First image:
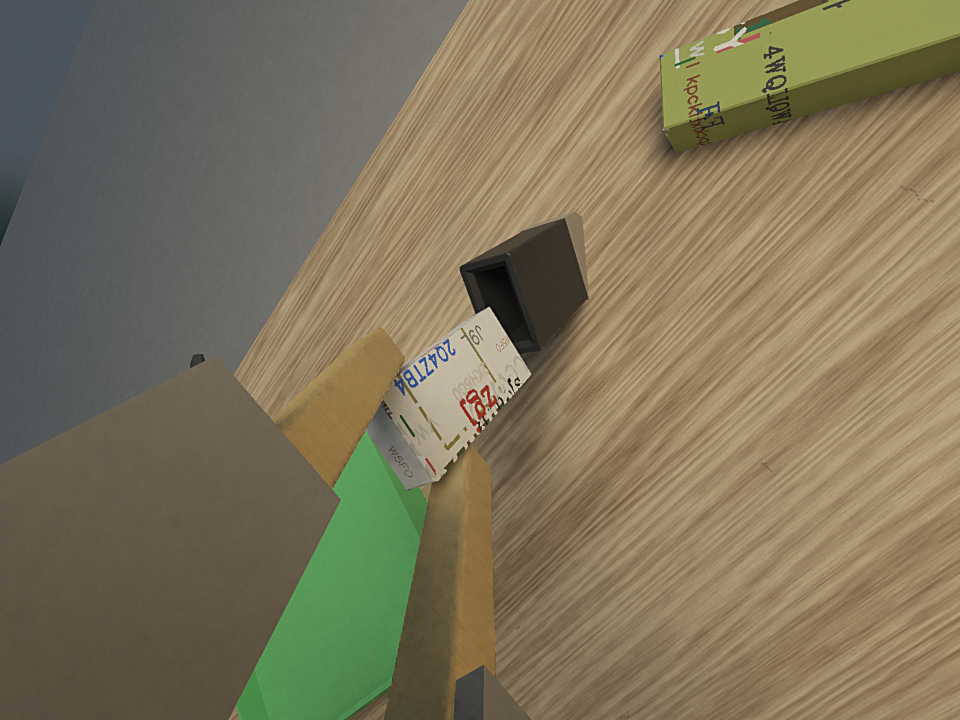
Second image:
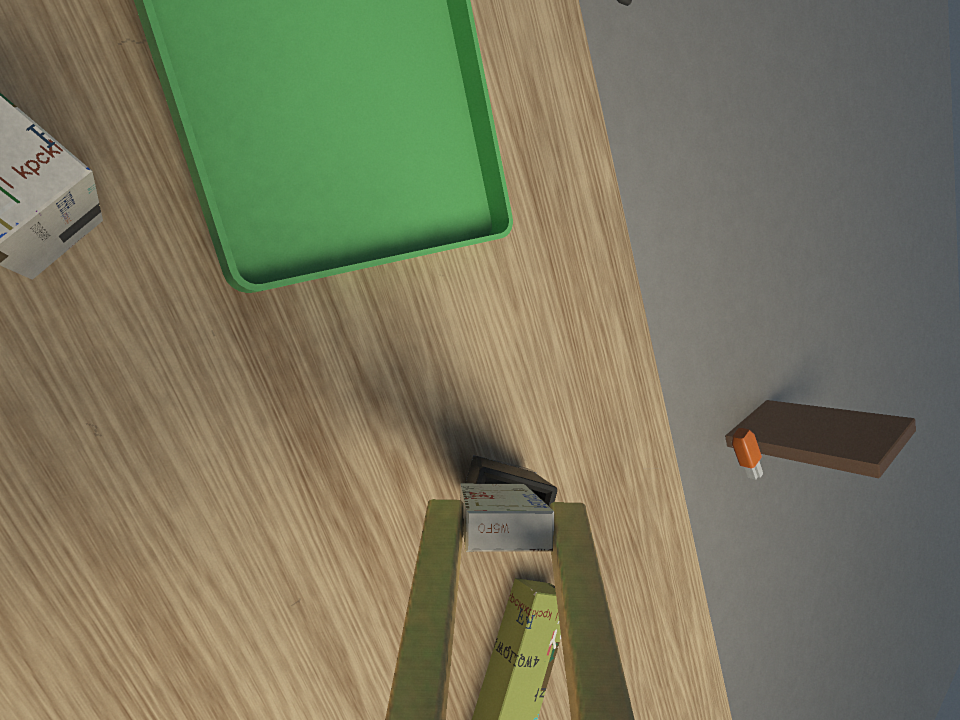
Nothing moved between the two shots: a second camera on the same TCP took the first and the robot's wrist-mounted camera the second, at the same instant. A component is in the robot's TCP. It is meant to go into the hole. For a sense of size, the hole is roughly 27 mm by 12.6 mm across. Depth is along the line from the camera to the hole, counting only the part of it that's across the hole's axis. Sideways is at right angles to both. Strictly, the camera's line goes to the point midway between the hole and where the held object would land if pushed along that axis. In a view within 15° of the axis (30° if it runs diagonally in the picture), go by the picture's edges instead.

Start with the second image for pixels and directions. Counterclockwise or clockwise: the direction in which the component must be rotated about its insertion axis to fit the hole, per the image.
clockwise
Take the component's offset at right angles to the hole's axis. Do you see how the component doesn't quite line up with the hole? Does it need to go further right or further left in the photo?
It needs to go further right.
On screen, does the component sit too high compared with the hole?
Yes
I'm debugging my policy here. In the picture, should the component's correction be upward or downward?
Downward
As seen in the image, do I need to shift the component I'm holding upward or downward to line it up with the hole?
downward
